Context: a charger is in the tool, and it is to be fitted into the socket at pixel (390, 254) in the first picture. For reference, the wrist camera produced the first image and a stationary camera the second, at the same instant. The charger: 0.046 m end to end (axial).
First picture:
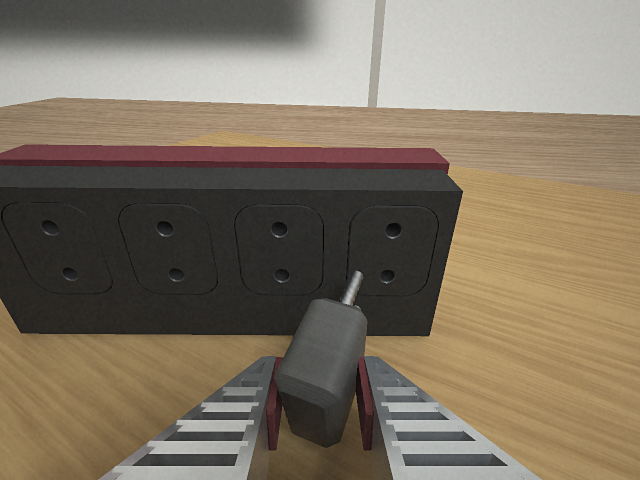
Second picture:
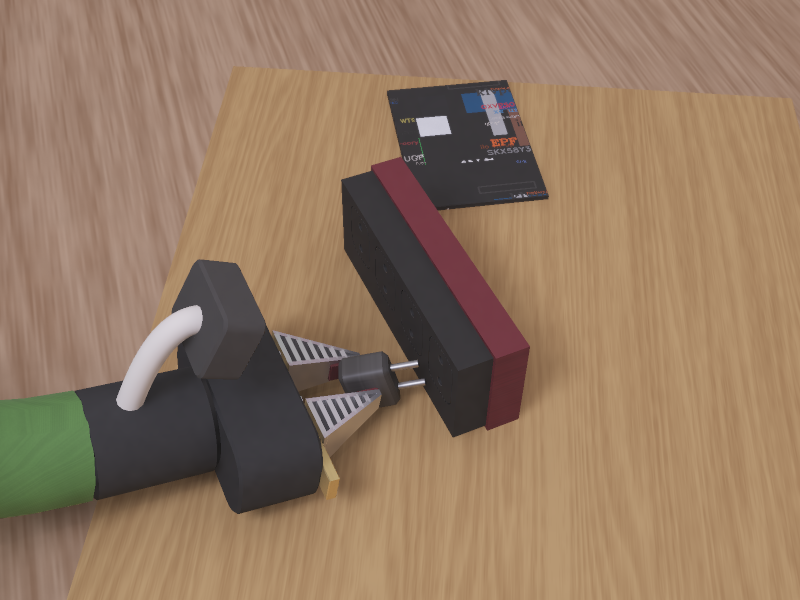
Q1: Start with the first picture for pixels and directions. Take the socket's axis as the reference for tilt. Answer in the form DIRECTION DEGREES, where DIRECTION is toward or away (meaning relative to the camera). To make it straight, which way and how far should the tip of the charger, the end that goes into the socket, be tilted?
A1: away 8
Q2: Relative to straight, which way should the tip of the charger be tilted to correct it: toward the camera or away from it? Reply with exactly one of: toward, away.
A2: away
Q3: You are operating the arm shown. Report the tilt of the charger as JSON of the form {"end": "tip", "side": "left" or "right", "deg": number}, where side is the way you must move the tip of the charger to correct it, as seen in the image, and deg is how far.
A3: {"end": "tip", "side": "left", "deg": 24}
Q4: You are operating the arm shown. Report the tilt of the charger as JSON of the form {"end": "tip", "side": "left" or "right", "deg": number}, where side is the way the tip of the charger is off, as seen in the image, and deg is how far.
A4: {"end": "tip", "side": "right", "deg": 24}
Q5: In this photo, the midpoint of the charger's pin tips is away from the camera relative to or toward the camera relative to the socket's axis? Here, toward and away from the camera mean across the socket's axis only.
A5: Away
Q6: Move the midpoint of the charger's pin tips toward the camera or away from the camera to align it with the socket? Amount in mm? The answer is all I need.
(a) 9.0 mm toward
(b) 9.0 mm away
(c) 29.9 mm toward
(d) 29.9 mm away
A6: a
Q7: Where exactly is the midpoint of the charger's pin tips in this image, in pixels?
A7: (356, 291)
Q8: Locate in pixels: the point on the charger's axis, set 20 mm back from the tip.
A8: (338, 339)
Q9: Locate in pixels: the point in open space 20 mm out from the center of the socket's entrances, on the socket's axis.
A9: (402, 290)
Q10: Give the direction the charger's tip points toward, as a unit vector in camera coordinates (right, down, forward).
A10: [0.37, -0.65, 0.67]
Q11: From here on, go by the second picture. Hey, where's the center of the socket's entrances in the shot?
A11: (440, 370)
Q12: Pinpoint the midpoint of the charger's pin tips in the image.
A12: (422, 372)
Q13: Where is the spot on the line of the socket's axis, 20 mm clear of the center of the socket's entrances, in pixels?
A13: (407, 382)
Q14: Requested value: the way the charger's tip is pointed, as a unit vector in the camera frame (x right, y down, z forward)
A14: [0.97, -0.18, -0.14]
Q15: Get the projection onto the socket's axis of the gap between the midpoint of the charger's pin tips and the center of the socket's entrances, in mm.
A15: 5.1 mm
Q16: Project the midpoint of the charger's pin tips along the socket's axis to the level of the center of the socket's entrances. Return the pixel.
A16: (430, 369)
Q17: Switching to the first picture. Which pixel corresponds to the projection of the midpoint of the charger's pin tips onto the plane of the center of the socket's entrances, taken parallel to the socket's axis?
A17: (355, 283)
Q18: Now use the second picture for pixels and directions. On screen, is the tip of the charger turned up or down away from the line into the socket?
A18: down
